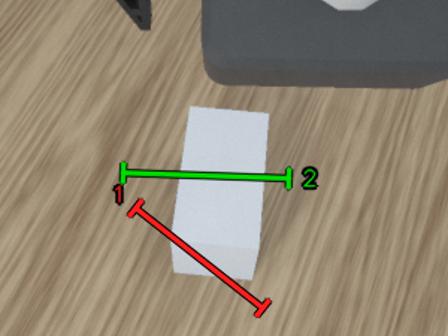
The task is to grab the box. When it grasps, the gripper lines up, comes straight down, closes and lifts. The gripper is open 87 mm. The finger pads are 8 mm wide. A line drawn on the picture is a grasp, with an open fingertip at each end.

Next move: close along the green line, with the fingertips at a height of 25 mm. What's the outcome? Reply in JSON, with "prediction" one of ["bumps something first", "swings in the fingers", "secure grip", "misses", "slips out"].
{"prediction": "secure grip"}
